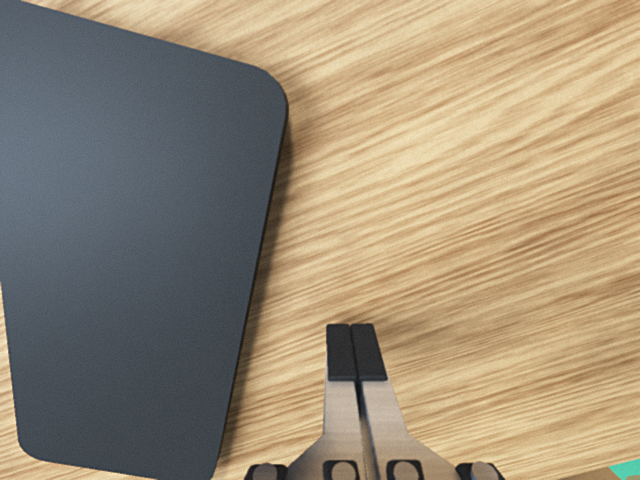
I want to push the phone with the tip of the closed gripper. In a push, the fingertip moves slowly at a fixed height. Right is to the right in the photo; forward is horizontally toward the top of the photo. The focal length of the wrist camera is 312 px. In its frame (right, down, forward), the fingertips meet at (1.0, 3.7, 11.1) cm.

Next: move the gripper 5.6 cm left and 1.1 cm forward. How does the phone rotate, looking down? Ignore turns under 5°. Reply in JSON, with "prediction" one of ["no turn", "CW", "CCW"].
{"prediction": "no turn"}

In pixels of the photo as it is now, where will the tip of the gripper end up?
(187, 315)

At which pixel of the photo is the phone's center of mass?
(133, 302)

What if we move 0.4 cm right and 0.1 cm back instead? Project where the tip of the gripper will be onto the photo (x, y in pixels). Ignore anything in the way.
(360, 345)

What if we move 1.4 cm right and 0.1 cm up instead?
(389, 344)

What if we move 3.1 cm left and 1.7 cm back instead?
(265, 380)
